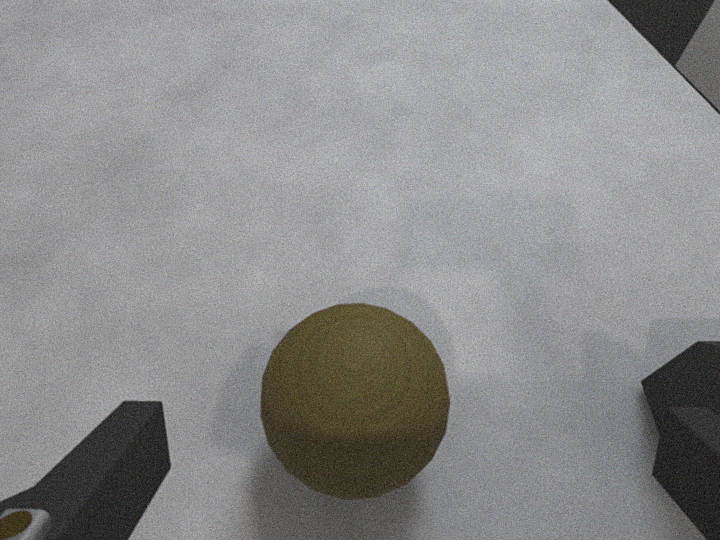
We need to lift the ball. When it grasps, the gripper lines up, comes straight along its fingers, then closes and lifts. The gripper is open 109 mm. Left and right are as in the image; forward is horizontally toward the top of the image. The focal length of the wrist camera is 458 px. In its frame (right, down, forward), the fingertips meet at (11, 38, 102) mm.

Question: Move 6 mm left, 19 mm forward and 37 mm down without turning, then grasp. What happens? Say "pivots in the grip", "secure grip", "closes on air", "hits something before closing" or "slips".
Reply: secure grip

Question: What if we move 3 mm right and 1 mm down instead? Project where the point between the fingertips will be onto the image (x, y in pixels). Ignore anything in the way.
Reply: (424, 440)
